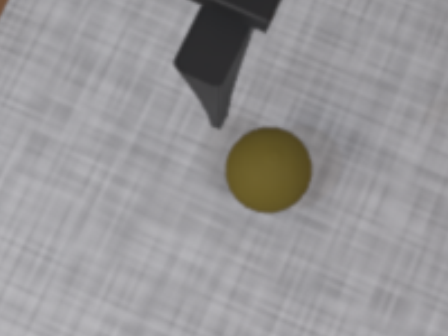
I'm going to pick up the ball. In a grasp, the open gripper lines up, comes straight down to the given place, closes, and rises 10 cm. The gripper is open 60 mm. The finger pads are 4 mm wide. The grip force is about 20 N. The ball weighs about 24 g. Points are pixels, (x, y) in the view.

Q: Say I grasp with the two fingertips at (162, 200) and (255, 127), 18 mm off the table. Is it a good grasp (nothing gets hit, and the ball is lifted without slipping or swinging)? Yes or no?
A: No
